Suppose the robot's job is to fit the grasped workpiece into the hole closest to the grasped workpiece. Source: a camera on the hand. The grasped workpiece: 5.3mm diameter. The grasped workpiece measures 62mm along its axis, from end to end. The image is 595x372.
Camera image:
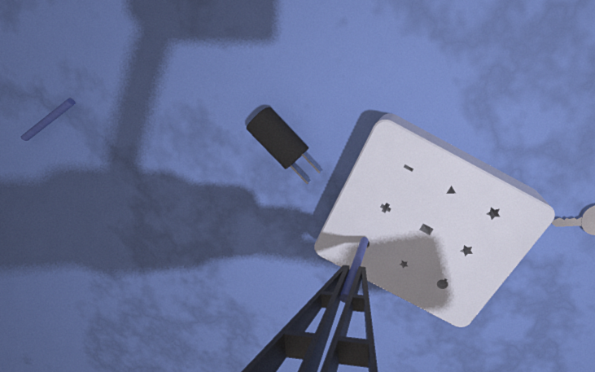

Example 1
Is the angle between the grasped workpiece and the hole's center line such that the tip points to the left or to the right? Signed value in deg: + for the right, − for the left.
0
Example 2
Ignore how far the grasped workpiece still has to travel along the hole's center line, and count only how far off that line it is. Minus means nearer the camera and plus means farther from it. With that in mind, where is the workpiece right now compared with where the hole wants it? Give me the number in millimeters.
-3.6 mm
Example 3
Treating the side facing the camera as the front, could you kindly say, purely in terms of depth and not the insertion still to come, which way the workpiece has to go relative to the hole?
Toward the back
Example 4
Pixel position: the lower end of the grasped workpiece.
(364,240)
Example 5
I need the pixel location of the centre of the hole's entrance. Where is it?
(365,243)
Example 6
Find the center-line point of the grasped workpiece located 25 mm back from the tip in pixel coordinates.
(357,259)
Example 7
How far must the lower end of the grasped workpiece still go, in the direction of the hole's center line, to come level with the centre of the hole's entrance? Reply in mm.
1.9 mm
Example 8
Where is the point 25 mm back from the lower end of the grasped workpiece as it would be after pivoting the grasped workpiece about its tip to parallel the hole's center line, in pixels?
(357,259)
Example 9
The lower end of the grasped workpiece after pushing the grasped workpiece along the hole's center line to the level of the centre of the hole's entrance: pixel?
(365,239)
